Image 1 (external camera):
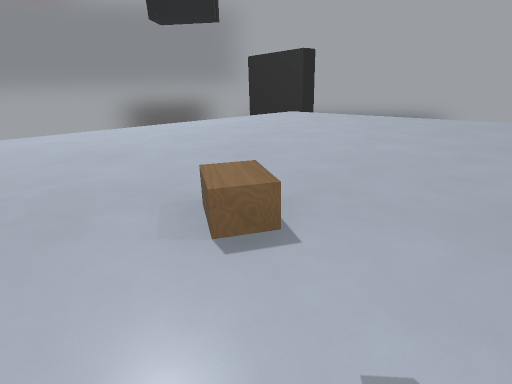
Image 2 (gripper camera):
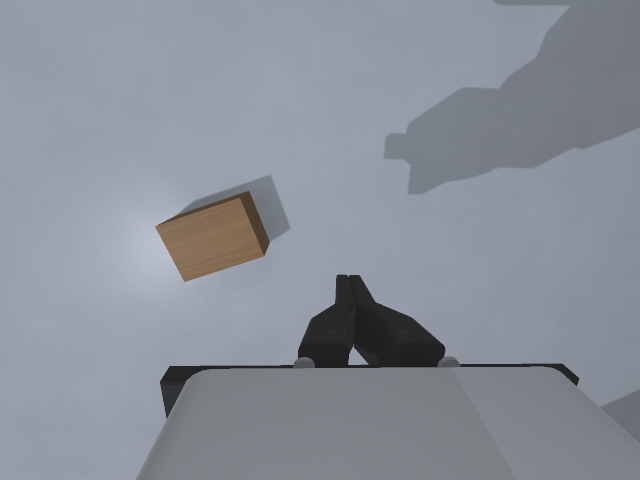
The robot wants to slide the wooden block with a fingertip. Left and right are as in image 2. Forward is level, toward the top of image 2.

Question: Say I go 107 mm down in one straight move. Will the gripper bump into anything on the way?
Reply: Yes.
